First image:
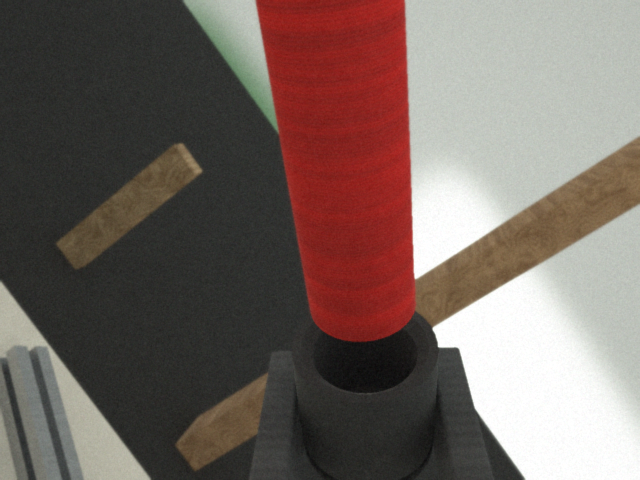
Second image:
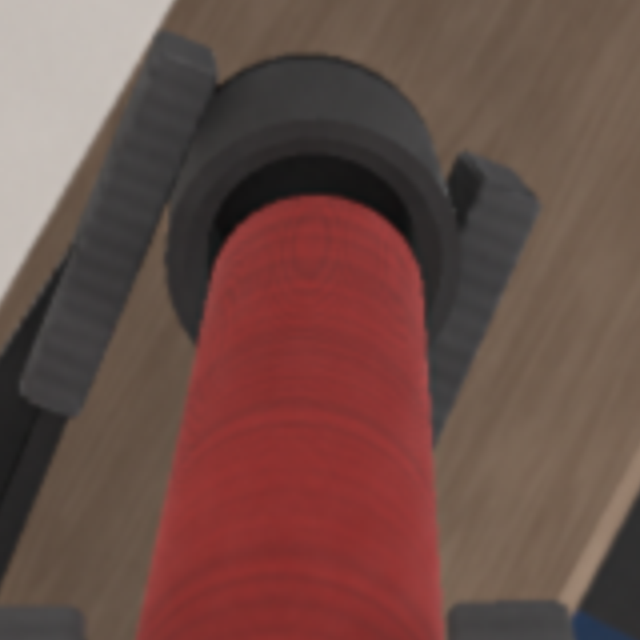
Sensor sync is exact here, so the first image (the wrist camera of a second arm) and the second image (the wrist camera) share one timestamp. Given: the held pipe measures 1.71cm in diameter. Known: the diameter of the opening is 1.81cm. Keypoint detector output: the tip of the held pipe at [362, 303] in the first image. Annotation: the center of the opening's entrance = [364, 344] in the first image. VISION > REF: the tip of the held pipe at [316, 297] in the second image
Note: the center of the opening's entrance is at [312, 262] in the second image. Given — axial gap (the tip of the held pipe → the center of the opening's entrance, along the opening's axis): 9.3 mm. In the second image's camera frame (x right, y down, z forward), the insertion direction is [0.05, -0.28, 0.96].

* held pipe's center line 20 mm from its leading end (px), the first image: [351, 198]
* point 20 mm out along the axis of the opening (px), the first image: [360, 249]
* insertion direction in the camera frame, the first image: [0.07, 0.82, 0.57]
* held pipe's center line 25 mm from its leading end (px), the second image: [307, 411]
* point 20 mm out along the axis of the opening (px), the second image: [320, 343]
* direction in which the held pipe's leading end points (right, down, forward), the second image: [0.10, -0.28, 0.95]
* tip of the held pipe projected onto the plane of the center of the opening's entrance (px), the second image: [312, 261]
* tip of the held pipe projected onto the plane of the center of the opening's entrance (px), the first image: [364, 344]
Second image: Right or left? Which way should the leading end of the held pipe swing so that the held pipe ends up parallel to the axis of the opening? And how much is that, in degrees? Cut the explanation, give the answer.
3° left
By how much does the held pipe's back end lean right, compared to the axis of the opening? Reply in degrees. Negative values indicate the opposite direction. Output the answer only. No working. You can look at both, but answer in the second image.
-3
